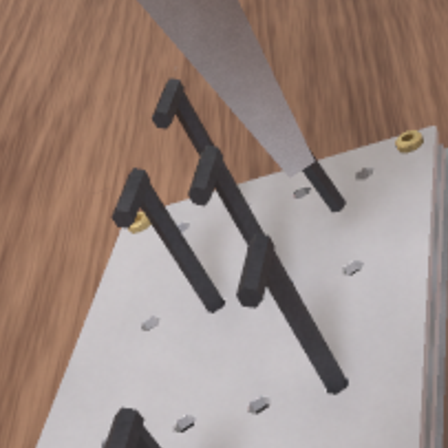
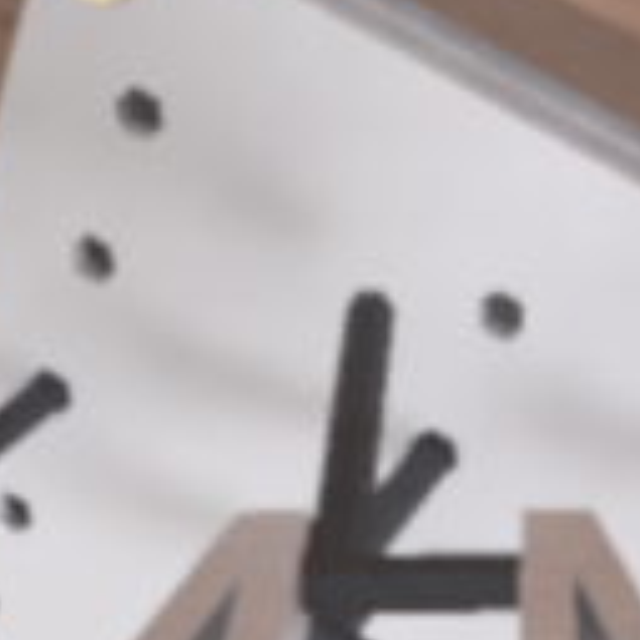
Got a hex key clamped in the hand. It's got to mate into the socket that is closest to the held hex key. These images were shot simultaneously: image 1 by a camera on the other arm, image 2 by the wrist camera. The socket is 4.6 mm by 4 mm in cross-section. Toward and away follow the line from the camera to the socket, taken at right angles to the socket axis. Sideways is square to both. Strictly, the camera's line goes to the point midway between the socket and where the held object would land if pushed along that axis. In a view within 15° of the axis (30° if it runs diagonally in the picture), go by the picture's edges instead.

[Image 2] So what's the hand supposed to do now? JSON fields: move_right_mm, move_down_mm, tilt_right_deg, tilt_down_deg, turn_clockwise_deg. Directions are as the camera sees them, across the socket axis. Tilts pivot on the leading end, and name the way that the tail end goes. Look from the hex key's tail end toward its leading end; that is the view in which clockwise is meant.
{"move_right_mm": 7.3, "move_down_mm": 3.6, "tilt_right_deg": -18, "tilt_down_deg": -9, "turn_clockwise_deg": 24}

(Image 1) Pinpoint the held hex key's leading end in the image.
(337, 205)

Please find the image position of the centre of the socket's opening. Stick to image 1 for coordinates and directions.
(352, 267)

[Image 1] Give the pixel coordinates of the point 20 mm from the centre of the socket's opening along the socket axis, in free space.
(308, 180)

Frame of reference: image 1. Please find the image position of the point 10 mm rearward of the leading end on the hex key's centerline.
(315, 173)

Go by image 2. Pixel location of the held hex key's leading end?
(371, 306)

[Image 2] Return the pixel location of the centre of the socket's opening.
(499, 315)

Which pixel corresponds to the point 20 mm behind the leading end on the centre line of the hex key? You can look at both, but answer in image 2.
(351, 458)

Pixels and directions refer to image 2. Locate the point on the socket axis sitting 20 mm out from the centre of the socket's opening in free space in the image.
(410, 419)

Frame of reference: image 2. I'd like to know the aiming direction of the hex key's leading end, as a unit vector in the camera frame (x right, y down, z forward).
[-0.02, -0.60, 0.80]

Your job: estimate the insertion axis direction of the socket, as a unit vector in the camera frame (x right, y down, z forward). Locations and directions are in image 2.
[0.29, -0.46, 0.84]

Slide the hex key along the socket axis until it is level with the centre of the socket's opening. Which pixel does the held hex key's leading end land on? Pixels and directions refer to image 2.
(413, 265)

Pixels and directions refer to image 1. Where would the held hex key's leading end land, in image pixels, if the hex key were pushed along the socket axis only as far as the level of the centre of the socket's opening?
(356, 243)

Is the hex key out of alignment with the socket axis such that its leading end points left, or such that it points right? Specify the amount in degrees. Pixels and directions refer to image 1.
7 deg right

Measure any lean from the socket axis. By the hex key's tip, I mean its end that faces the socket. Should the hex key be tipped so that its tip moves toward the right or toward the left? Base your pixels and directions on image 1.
Its tip should move toward the left.
